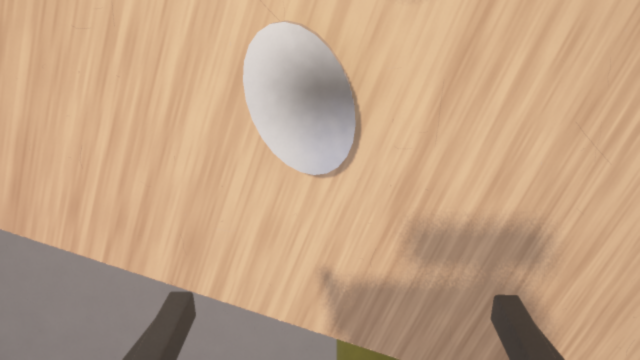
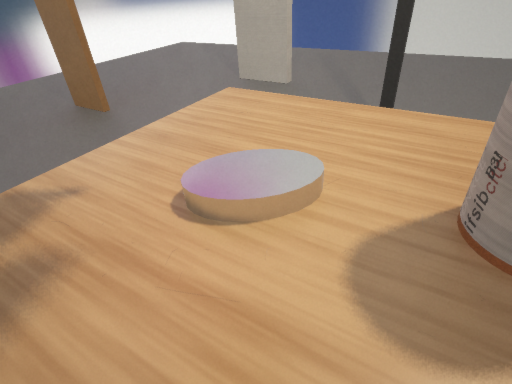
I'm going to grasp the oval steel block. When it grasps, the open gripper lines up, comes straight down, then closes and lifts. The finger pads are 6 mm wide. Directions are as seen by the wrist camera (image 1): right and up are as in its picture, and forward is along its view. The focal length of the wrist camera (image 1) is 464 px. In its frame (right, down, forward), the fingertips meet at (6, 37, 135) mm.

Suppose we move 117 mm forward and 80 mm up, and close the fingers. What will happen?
A finger hits the oval steel block on the way in.

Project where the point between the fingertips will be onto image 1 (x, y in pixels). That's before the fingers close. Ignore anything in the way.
(331, 99)

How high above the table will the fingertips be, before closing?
9 mm
